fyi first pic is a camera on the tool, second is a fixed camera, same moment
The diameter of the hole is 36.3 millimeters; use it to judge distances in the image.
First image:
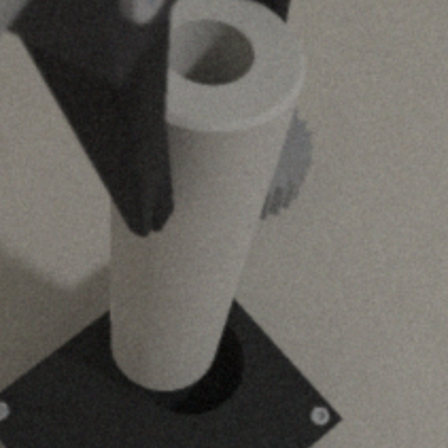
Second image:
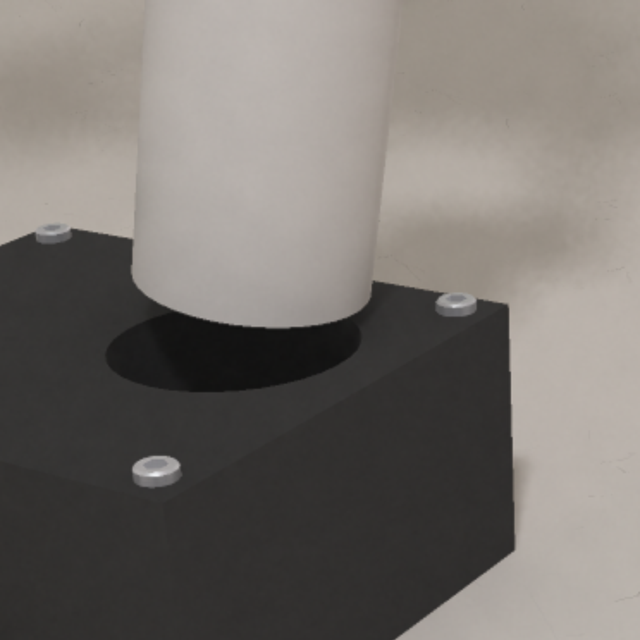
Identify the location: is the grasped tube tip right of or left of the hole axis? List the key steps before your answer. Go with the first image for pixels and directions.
Tip at (163, 341), hole at (189, 361)
Gap along the axis ≈ 5.9 mm
Pushed straight in, it lands at (163, 346)
Its miss has a component of 26.3 px left
Scale that way ≈ 2.98 px/mm
Offset = 26.3 / 2.98 = 8.8 mm
Answer: Left

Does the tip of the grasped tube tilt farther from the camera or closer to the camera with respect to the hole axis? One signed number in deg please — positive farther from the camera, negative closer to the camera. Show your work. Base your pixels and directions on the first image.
If it were straight, the grasped tube would be seen about 17° from end-on
It's seen about 25° from end-on
Its tail end leans 25 - 17 = 8° farther from the camera, so its tip points closer to the camera
Answer: -8

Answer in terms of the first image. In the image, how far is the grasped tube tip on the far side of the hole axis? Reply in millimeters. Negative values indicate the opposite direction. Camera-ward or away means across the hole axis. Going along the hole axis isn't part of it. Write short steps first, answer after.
The first image: tip at (163, 341), hole at (189, 361)
The second image: tip at (252, 281), hole at (233, 344)
Let g be the gap along the axis, d the offset away from the first image's camera, and s the offset to the right in the first image
s ≈ -8.8 mm
In the first image it looks 5.7 mm out along the axis: 0.26 g + 0.96 d + 0.07 s = 5.7
In the second image it looks 8.8 mm out along the axis: 0.94 g + 0.05 d - 0.34 s = 8.8
Solving: g = 5.9 mm, d = 5.0 mm
Answer: +5.0

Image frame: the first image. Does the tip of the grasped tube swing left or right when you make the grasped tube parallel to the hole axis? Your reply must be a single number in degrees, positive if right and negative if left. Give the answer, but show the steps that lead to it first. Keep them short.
Tip at (163, 341)
50 mm back along its center line: (176, 261)
If it were straight, that would be at (161, 286)
The difference has a component of 14.5 px right
At about 3.82 px/mm, that's 14.5 / 3.82 = 3.8 mm
Its tail end leans asin(3.8 / 50) = 4° that way, so its tip points left
Answer: +4
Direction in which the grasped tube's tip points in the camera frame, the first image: [-0.06, 0.45, 0.89]
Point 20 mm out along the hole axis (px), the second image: (220, 205)
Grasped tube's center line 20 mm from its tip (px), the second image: (262, 145)
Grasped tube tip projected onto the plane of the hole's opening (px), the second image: (255, 319)

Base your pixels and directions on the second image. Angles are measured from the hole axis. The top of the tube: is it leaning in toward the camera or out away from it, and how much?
In toward the camera, 3 degrees

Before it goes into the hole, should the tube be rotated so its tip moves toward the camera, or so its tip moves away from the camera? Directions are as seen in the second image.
It should be rotated so its tip moves toward the camera.
